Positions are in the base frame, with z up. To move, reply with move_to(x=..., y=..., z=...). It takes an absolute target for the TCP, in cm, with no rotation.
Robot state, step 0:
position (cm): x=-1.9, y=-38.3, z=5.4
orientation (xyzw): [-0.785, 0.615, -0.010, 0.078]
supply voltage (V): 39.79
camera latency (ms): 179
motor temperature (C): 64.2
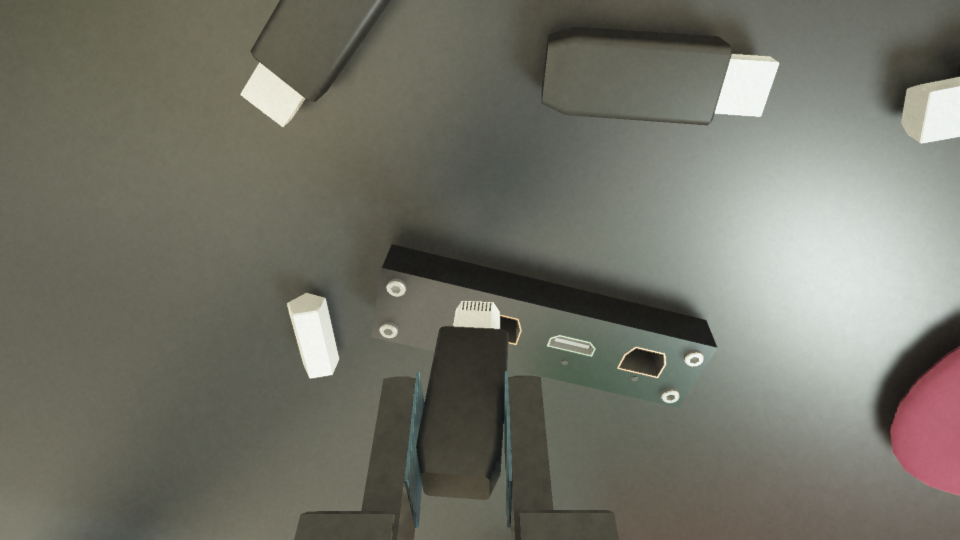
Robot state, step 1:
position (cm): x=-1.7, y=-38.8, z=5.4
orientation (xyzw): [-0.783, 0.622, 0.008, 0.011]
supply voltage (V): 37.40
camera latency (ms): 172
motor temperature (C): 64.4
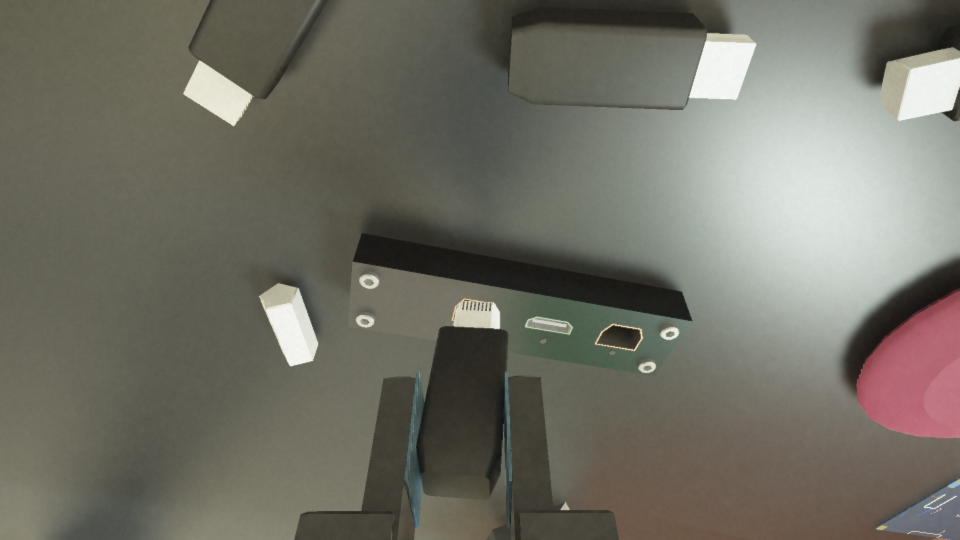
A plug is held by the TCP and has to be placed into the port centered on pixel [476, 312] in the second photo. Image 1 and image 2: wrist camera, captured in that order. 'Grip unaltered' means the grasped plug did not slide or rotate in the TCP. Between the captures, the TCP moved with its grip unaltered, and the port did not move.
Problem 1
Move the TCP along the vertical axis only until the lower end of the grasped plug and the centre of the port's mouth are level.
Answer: move_to(x=-1.7, y=-38.8, z=4.4)
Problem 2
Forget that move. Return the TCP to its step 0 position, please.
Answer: move_to(x=-1.9, y=-38.3, z=5.4)
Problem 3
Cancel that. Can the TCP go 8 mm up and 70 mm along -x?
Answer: move_to(x=-8.7, y=-38.8, z=6.2)
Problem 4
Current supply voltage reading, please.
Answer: 37.40 V
